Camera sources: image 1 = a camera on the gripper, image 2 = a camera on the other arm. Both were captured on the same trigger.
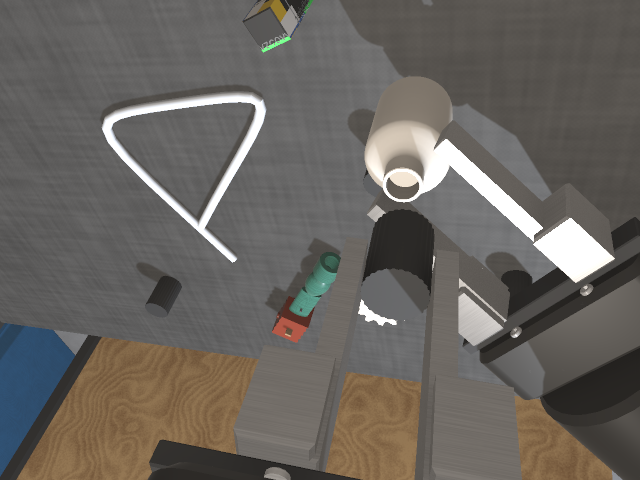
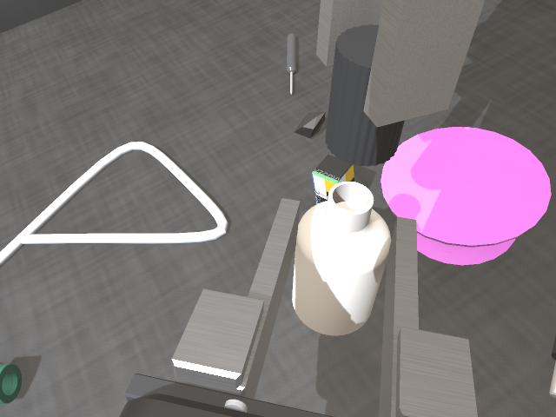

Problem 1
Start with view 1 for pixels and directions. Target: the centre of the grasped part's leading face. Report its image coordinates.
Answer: x=403, y=234
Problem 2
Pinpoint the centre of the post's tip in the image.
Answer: x=402, y=185
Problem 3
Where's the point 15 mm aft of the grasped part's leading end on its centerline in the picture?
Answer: x=399, y=262
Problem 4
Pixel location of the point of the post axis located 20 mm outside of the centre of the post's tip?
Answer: x=397, y=216
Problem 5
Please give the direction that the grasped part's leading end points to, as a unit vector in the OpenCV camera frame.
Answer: [0.19, -0.59, 0.78]
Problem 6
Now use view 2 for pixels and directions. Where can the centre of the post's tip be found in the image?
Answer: x=351, y=197
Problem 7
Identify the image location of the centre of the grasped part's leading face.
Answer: x=361, y=141
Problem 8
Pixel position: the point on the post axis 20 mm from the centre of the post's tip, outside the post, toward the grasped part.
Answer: x=359, y=151
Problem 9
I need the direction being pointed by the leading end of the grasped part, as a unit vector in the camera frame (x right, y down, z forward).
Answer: [-0.02, 0.67, 0.74]
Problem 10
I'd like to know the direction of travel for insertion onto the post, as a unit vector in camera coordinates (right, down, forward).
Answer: [-0.02, 0.67, 0.74]
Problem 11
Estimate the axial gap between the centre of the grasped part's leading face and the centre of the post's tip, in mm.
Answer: 27
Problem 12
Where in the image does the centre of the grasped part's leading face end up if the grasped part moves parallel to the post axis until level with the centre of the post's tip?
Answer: x=349, y=204
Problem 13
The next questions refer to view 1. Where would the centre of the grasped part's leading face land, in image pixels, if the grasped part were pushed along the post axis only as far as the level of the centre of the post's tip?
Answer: x=409, y=191
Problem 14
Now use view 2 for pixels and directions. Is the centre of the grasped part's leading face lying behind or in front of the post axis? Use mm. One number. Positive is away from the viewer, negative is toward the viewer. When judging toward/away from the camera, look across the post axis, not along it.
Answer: -3
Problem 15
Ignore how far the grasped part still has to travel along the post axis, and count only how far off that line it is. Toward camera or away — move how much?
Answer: 3 mm away from the camera.
